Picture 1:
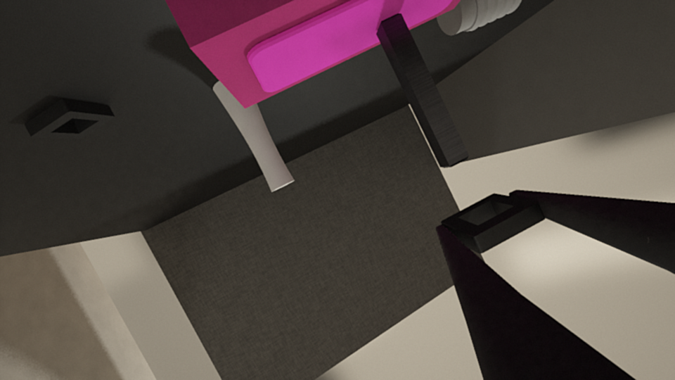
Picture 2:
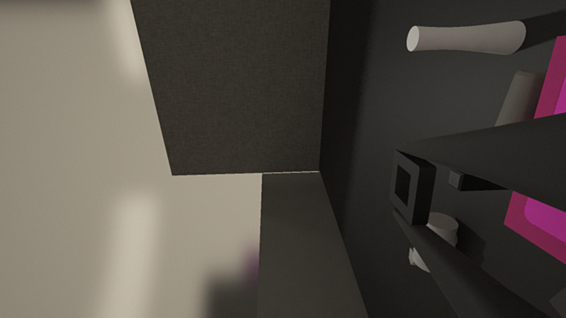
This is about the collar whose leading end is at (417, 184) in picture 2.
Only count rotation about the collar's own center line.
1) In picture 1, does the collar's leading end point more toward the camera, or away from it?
Toward
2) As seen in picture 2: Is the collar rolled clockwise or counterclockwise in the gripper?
Clockwise
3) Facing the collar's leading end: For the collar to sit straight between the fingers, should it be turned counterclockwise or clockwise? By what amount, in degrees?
Clockwise, 8.3°
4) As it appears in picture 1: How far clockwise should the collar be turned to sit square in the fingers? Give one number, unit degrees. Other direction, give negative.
8.3
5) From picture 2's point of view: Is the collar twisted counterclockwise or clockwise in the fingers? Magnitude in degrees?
Clockwise, 8.3°
